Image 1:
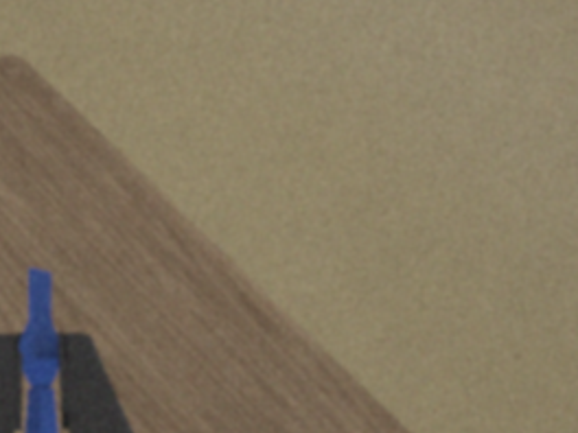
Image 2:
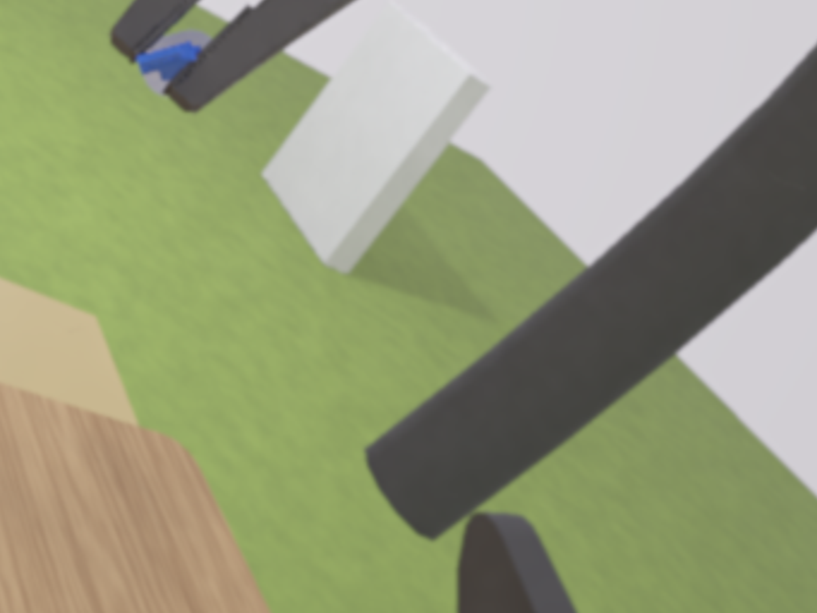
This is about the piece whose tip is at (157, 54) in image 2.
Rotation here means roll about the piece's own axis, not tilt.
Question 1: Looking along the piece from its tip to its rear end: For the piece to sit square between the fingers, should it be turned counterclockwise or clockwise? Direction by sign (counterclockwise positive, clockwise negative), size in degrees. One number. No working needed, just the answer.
32
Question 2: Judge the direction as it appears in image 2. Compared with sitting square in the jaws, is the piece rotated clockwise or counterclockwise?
Clockwise
